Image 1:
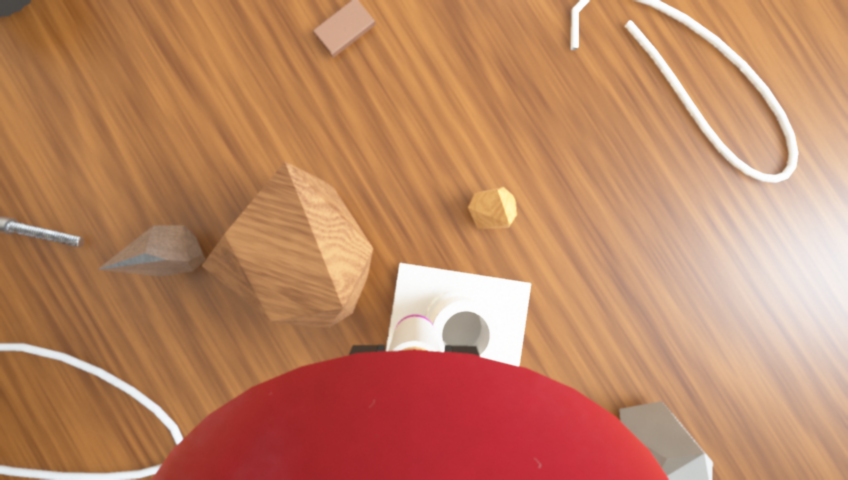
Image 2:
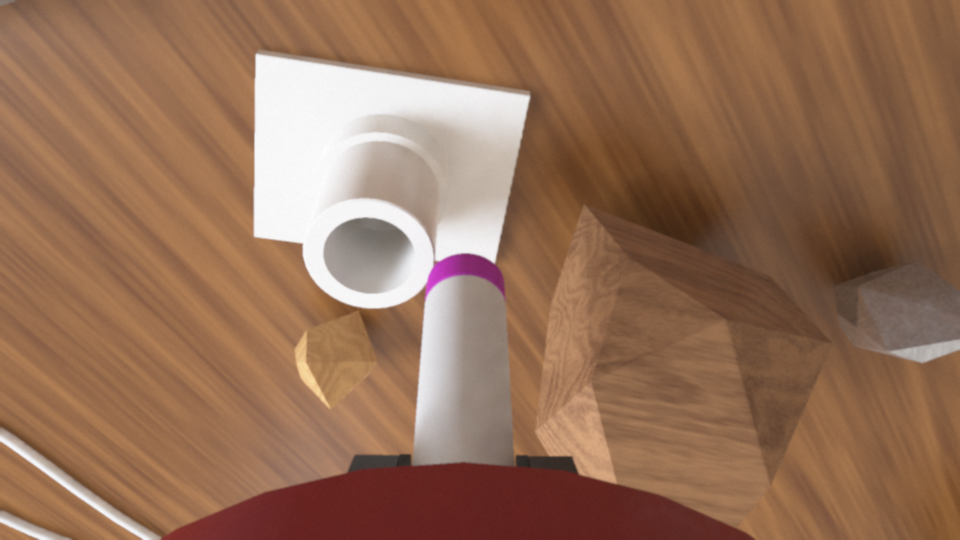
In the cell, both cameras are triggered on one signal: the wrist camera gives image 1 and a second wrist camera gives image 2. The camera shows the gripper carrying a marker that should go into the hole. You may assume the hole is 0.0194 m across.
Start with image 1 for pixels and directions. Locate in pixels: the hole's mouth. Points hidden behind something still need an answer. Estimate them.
[466, 335]
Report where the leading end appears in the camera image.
[414, 335]
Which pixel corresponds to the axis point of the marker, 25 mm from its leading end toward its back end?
[414, 346]
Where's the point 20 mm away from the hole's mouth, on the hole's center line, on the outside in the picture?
[472, 343]
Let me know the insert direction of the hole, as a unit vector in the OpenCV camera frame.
[-0.02, 0.05, 1.00]
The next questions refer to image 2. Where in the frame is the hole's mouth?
[369, 256]
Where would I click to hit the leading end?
[465, 282]
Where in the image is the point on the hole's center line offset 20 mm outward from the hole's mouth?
[358, 315]
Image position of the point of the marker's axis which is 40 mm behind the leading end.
[464, 425]
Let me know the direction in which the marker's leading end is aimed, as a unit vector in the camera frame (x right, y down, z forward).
[-0.01, -0.57, 0.82]
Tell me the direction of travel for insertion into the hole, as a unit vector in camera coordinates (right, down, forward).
[-0.01, -0.57, 0.82]
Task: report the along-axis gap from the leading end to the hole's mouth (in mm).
7.4 mm
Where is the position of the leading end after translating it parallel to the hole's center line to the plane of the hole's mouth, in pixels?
[465, 262]
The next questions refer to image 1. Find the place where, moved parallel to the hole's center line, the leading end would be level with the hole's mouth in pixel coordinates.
[414, 332]
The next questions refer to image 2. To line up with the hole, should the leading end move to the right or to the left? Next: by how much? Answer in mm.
left, 20.2 mm
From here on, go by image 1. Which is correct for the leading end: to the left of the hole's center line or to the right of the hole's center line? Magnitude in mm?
left, 20.2 mm
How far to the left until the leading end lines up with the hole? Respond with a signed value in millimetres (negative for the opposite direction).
-20.2
